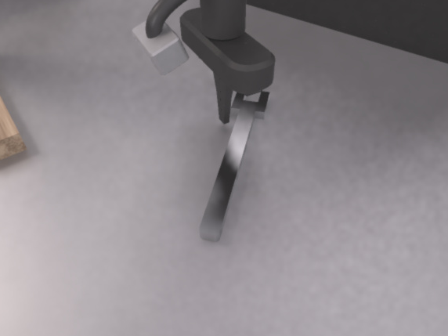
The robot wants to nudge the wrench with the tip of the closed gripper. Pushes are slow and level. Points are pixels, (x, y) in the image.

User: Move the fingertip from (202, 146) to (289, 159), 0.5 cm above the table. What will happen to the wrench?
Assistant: It slides, and turns counterclockwise by about 35° (seen from above).
